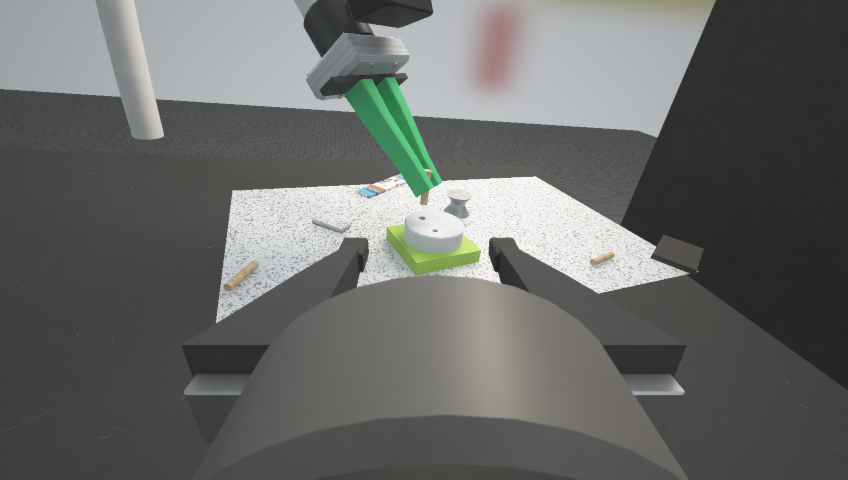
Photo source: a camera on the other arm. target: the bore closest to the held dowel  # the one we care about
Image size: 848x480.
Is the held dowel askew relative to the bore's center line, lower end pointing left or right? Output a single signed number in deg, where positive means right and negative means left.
0
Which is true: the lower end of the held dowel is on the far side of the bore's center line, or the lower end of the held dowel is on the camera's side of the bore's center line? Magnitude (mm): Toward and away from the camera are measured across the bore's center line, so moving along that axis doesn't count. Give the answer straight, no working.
Camera's side, 0.1 mm
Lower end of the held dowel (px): (423, 204)
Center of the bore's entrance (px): (422, 218)
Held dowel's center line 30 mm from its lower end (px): (427, 173)
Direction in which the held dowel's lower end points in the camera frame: [-0.11, 0.87, 0.49]
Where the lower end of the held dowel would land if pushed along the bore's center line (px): (422, 218)
